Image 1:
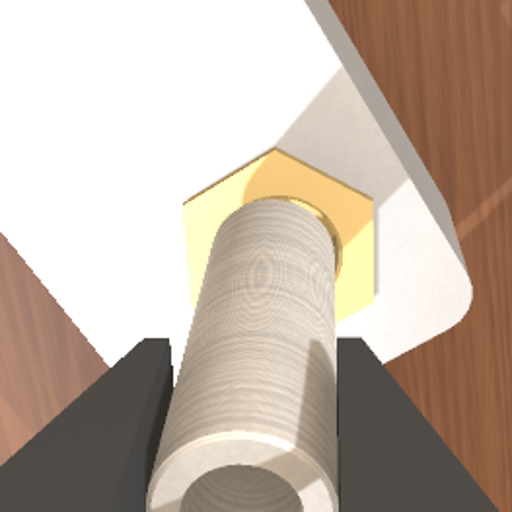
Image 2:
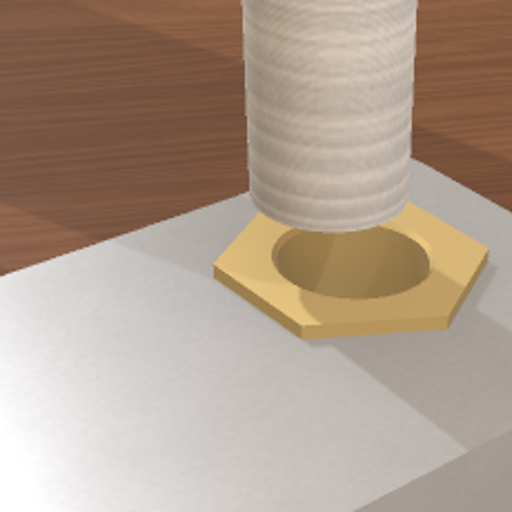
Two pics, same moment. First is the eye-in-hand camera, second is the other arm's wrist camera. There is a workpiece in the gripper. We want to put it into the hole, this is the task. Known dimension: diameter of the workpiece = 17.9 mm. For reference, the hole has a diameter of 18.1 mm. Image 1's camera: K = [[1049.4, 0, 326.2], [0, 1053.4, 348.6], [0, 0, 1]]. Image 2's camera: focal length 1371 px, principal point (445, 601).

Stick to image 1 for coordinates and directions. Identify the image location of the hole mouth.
(279, 255)
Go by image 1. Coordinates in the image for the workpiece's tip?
(272, 258)
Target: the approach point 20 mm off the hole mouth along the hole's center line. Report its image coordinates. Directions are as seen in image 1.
(274, 312)
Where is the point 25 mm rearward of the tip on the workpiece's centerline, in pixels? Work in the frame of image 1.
(263, 336)
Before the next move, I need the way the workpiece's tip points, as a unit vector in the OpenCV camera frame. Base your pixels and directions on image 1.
[0.00, -0.46, 0.89]
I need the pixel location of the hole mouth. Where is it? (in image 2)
(353, 255)
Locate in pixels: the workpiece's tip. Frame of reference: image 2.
(329, 193)
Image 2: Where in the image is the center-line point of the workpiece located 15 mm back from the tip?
(329, 61)
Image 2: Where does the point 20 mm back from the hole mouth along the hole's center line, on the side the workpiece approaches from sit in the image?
(356, 89)
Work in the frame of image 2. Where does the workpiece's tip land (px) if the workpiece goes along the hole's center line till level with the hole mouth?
(329, 259)
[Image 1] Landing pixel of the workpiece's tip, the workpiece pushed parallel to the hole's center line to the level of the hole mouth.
(275, 237)
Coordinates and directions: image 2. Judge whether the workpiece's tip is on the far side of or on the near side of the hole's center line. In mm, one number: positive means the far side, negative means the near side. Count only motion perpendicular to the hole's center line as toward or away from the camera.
-1.1
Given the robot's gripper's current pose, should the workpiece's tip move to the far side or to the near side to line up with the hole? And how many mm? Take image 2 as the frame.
1.1 mm to the far side
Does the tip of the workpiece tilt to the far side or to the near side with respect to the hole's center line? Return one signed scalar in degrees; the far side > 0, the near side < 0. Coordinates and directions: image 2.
0
